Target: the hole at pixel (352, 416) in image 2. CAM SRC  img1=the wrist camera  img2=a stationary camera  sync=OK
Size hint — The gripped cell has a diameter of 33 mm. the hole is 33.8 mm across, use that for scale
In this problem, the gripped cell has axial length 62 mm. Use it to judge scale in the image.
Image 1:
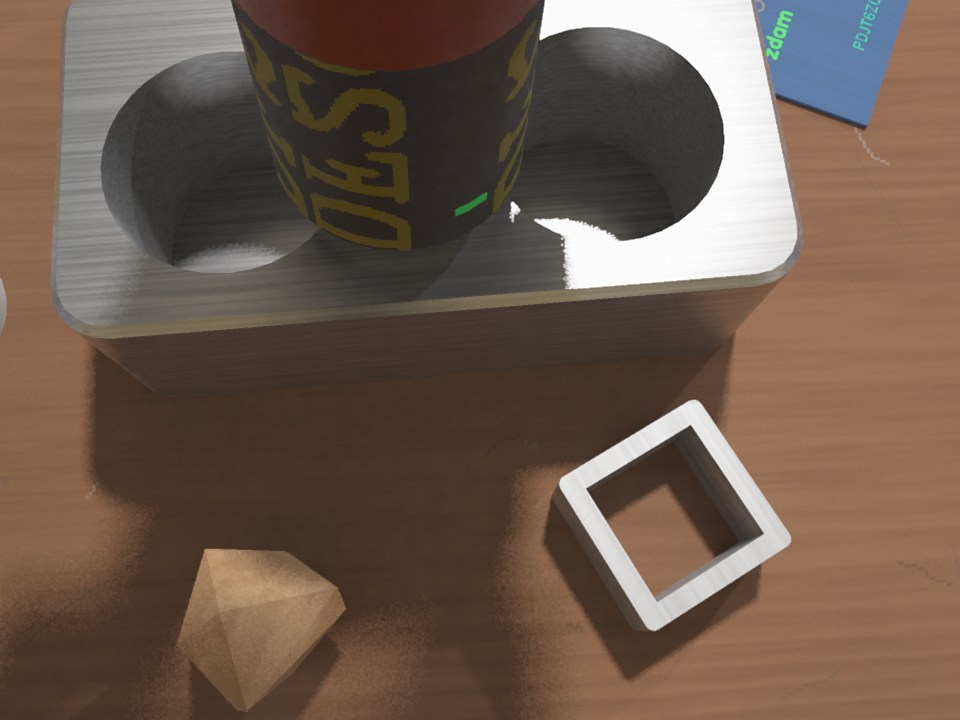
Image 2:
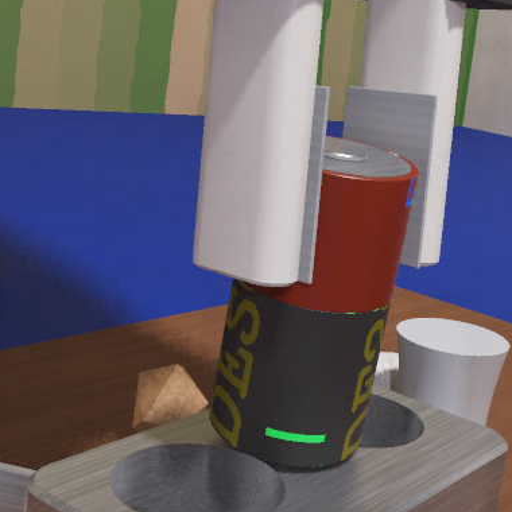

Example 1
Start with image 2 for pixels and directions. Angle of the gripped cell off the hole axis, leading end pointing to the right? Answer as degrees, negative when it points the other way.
-4
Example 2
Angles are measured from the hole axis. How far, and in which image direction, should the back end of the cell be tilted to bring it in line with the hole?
4° to the left
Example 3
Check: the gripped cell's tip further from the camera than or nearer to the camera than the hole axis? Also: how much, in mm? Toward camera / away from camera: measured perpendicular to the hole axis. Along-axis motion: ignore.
nearer, 18.8 mm
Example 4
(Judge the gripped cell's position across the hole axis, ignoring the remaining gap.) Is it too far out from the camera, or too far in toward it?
Too far in toward the camera, 18.8 mm.
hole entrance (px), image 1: [225, 158]
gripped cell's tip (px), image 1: [398, 143]
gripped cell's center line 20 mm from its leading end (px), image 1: [392, 36]
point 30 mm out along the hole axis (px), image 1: [154, 17]
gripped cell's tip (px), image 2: [284, 425]
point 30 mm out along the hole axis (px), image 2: [369, 292]
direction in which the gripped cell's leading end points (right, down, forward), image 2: [-0.18, 0.96, 0.22]
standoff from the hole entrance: 3.5 mm
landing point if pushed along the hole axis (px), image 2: [283, 440]
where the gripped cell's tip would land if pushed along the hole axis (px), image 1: [400, 156]
